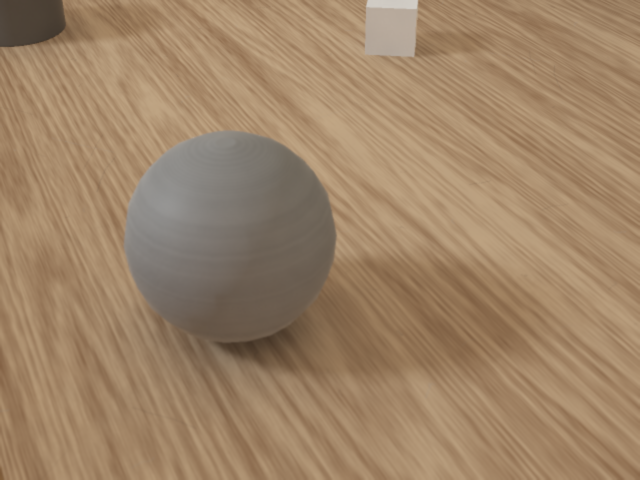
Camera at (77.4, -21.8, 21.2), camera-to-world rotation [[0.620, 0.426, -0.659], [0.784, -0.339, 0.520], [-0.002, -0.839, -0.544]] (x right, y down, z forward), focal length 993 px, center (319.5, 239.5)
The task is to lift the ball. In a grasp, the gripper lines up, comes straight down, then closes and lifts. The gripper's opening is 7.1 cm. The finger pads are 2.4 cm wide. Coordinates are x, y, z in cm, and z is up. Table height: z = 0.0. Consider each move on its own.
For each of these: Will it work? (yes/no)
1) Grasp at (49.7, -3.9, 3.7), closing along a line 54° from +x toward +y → no
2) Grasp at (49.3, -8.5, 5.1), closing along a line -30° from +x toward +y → no
